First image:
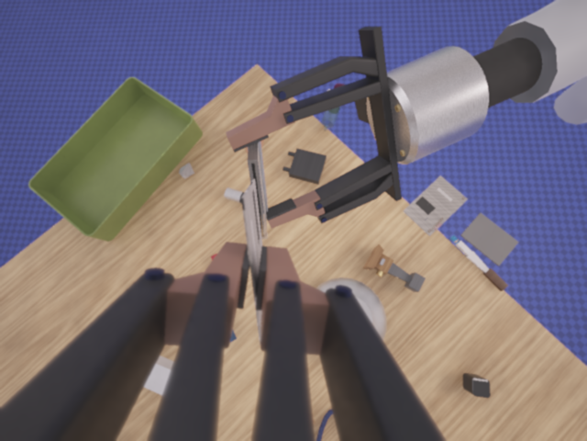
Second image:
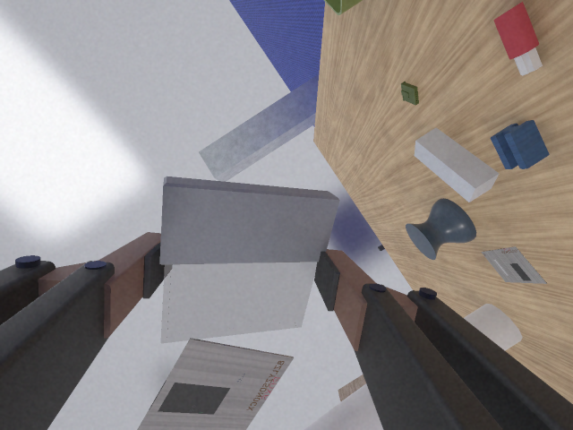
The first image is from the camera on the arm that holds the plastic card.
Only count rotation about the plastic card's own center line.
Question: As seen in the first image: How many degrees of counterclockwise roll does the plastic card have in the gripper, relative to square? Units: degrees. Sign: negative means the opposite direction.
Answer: 13
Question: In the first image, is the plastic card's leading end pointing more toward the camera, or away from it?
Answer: away
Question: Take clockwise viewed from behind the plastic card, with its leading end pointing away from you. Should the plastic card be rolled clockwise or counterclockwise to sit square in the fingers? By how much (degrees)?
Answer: clockwise, 13°
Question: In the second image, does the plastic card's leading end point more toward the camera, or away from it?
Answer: toward
